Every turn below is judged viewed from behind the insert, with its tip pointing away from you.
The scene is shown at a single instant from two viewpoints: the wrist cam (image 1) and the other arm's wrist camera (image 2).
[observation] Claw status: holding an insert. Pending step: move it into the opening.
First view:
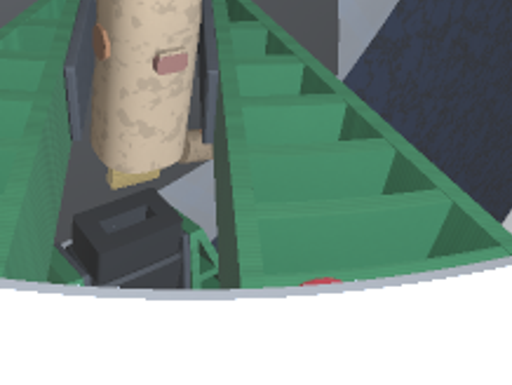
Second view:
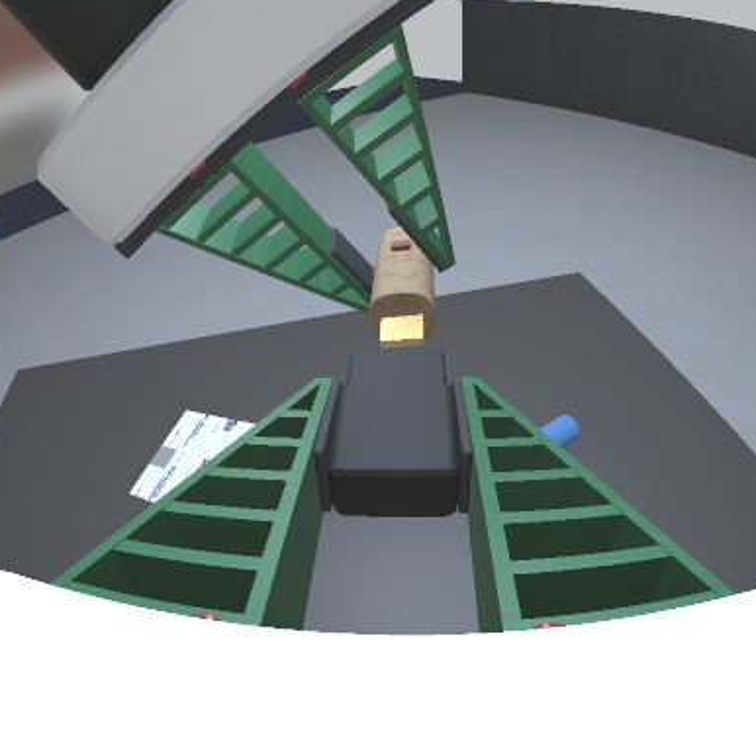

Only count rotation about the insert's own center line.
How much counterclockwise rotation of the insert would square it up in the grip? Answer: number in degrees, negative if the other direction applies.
-29

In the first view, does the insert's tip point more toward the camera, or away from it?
Away

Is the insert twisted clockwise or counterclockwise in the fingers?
Counterclockwise

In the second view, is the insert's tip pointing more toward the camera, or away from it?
Toward
